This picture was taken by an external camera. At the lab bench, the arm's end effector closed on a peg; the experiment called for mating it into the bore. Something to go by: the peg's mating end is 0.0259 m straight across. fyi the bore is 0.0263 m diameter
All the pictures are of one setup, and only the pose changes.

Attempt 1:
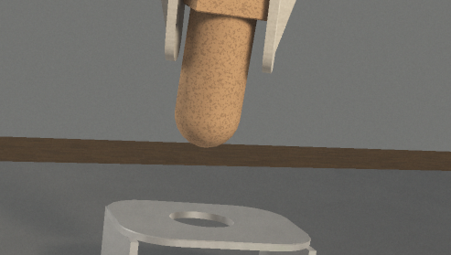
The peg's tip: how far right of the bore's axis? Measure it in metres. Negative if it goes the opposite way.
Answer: -0.0031
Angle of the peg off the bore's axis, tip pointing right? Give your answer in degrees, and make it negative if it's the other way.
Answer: -3
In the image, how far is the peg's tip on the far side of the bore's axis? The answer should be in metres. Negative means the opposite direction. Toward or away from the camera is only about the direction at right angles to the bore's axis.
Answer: -0.0004

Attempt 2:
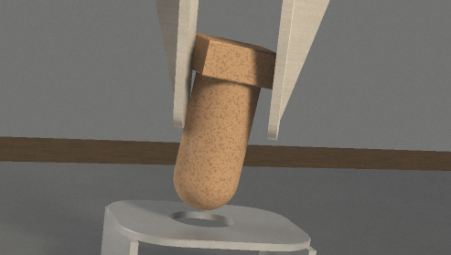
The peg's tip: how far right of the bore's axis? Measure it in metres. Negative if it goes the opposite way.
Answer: -0.0016
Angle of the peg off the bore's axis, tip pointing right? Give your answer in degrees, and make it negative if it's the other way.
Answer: -6
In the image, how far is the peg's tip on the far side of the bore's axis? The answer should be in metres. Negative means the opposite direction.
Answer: -0.0048

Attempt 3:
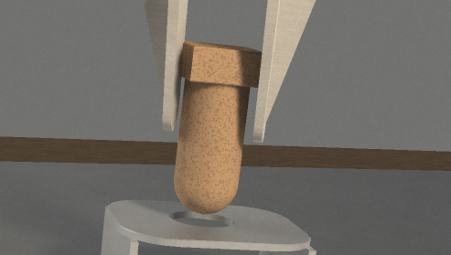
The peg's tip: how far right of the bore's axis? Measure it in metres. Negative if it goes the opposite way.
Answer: 0.0000
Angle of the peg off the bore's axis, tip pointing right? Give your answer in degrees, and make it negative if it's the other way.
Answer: 0
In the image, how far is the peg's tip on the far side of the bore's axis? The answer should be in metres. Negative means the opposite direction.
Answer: 0.0000

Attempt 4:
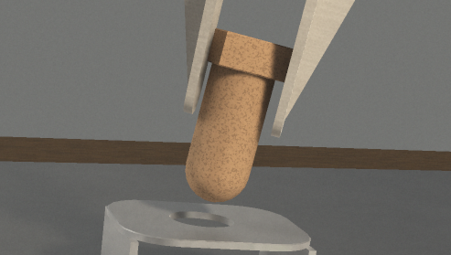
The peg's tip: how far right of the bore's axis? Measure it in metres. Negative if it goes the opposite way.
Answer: 0.0022
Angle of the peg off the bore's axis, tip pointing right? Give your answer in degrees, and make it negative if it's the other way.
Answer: -8
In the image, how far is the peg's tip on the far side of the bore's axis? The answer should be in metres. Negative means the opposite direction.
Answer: 0.0007

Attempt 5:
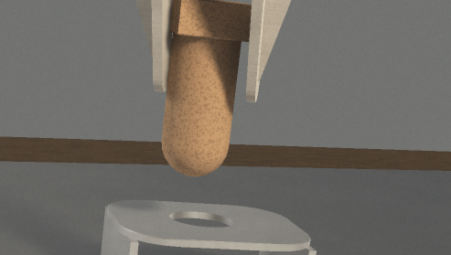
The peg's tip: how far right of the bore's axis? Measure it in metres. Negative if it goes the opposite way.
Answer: -0.0059
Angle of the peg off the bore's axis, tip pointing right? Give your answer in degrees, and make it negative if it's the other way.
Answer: 0
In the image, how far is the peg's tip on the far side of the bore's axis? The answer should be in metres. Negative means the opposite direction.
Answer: -0.0152

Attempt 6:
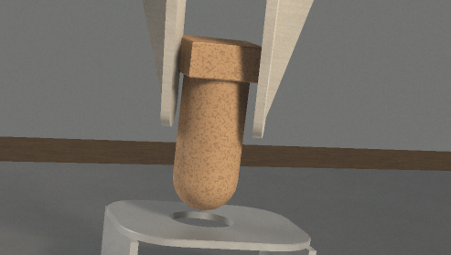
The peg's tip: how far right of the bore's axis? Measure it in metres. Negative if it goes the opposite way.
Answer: -0.0004
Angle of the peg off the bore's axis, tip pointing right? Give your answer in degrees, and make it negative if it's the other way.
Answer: 0
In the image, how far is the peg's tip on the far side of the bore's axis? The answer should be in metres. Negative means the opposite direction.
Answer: -0.0033

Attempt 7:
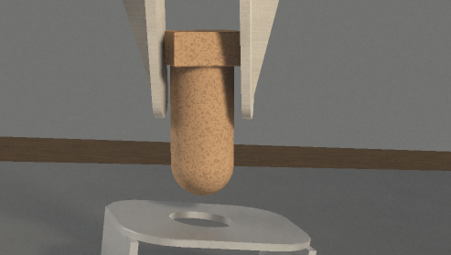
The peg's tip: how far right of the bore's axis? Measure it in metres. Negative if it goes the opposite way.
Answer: -0.0009
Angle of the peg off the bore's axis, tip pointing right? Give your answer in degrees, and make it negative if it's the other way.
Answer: 7
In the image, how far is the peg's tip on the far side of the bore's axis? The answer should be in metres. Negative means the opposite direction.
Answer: 0.0131

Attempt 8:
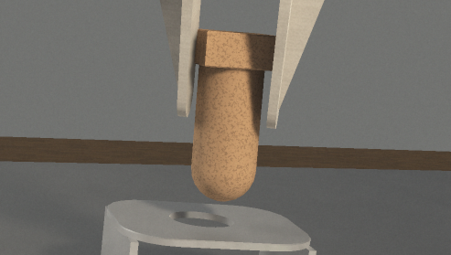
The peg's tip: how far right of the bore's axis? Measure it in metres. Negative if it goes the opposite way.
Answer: 0.0068
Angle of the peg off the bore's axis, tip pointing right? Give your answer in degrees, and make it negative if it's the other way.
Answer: 2
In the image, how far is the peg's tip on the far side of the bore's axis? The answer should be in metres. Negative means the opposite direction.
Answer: -0.0006
